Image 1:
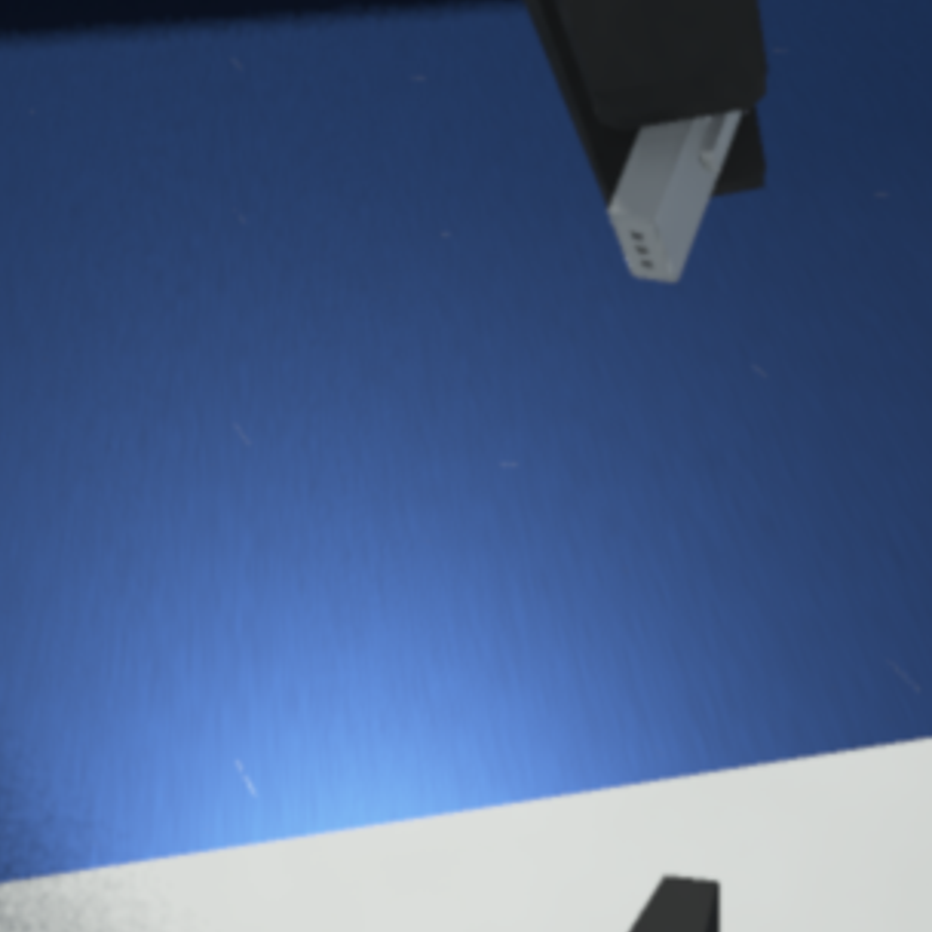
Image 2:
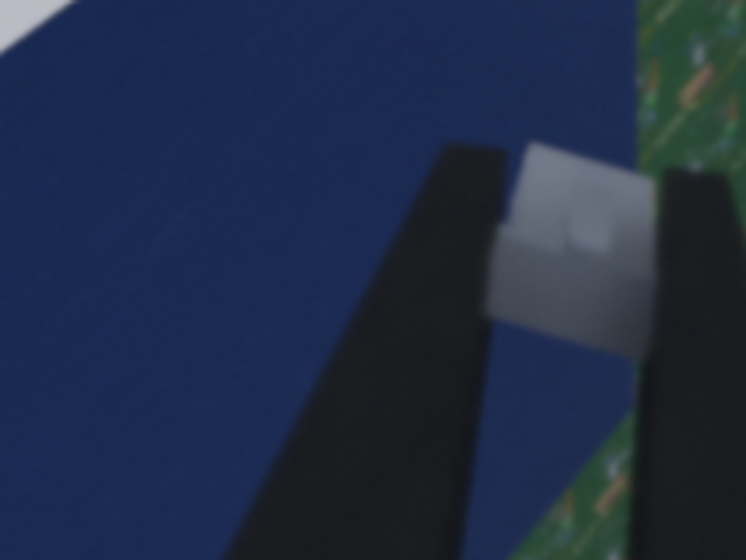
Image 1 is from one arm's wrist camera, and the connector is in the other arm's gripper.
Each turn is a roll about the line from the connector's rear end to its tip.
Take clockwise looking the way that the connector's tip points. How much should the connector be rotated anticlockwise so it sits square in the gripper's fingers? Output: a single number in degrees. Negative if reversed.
10.9
